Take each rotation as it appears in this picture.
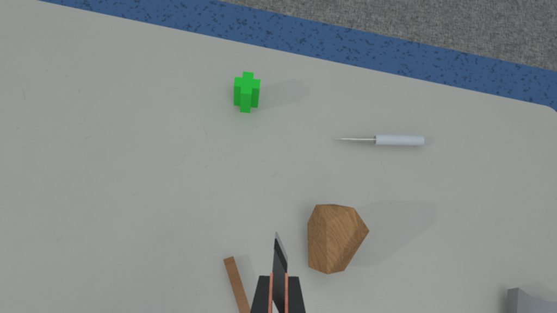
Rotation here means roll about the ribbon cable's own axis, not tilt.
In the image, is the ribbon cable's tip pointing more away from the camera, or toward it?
Away

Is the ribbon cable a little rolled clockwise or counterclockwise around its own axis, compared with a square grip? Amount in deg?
Counterclockwise, 19 degrees

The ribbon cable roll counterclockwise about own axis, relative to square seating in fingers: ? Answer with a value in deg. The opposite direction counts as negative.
19
